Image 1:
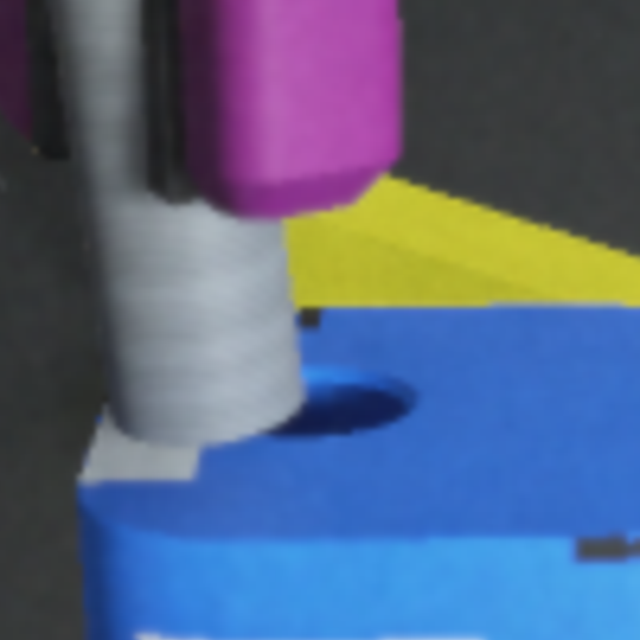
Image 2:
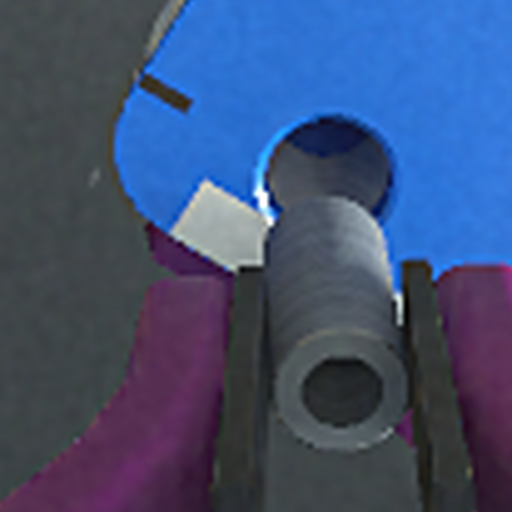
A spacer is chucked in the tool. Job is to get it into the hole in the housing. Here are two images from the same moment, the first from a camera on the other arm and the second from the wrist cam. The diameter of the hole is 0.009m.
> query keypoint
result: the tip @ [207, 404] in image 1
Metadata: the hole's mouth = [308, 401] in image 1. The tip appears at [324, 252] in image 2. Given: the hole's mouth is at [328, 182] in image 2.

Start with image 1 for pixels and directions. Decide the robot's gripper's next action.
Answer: Tilt the spacer's tail end 5 degrees right and 5 degrees away from the camera, pivoting on its tip. Move the spacer 4 mm right and 2 mm away from the camera. Then guide it straight in.
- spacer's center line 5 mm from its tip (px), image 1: [192, 299]
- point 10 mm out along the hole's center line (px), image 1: [301, 183]
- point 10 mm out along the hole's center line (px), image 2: [329, 223]
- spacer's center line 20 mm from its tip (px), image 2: [341, 385]
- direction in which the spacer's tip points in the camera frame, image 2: [-0.02, -0.29, 0.96]
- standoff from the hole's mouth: 1 mm
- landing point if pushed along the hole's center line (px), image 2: [324, 249]
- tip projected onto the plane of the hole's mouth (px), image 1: [208, 419]
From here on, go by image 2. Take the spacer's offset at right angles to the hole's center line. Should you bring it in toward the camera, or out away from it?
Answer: In toward the camera
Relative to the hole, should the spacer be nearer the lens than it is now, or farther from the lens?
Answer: Nearer
